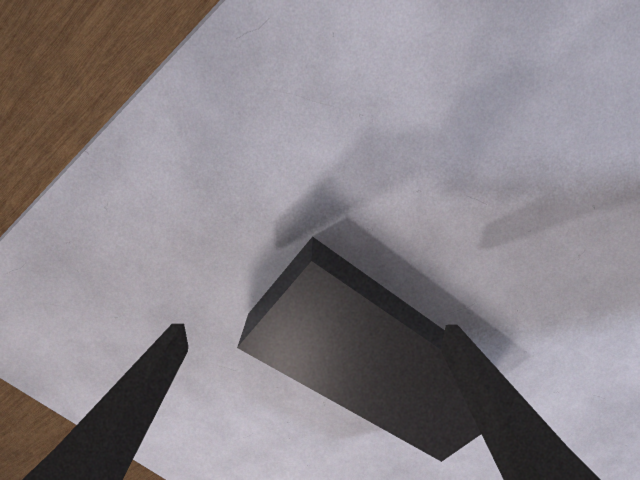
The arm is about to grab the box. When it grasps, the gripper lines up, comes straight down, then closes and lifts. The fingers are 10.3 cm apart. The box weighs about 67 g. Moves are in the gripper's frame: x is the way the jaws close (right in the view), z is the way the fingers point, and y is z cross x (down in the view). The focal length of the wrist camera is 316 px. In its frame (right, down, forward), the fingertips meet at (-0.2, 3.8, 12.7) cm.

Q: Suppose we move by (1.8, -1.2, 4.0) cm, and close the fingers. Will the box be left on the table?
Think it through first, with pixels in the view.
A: Open fingertips: (249, 261) and (453, 263)
Their height above the table: 1.3 cm
Way in: clear.
The fingers overlap it by 1.6 cm from their tips.
They meet a corner or a slope.
That's too steep for friction to hold.
Answer: Yes

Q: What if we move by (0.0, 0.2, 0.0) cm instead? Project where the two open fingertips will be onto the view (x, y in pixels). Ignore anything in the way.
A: (187, 340) and (442, 341)

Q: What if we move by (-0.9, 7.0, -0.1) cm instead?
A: (188, 453) and (401, 453)

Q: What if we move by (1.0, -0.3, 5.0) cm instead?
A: (239, 268) and (428, 269)

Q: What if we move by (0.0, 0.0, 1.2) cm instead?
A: (198, 316) and (433, 317)

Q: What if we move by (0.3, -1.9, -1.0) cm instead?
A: (177, 310) and (471, 312)
